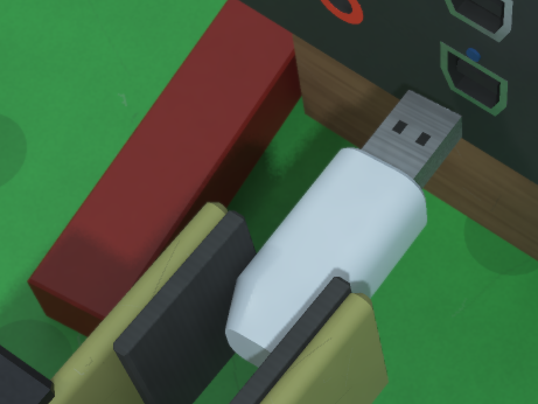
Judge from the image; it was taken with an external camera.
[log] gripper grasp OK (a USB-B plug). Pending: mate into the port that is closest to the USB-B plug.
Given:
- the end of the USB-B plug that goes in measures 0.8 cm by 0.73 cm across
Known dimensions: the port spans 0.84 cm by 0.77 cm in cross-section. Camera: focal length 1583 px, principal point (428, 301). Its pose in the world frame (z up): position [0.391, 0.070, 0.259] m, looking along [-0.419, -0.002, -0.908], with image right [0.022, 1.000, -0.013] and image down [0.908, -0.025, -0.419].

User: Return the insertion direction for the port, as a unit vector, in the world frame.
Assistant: [-0.80, 0.60, 0.00]
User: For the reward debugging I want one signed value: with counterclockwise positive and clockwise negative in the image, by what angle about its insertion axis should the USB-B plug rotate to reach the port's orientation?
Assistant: -3.8°
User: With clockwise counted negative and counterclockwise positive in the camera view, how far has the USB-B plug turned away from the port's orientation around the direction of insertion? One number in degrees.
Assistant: +3.8°
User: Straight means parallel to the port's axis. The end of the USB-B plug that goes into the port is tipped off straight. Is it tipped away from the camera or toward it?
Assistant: away
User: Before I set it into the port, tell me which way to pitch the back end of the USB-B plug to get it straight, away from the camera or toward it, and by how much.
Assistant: Away from the camera by 3.4°
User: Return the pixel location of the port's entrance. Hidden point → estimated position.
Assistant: (473, 82)
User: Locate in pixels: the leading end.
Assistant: (437, 118)
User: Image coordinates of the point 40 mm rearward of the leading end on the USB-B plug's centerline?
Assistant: (254, 352)
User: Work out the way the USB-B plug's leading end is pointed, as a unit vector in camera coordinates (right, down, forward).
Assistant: [0.55, -0.74, 0.39]
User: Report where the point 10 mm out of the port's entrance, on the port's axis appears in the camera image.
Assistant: (428, 136)
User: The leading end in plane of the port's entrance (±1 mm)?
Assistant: no
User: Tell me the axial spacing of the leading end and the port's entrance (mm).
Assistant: 7.2 mm
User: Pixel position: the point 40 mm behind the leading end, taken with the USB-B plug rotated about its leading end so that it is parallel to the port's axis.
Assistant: (242, 350)
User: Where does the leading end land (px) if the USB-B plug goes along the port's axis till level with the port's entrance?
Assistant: (469, 79)
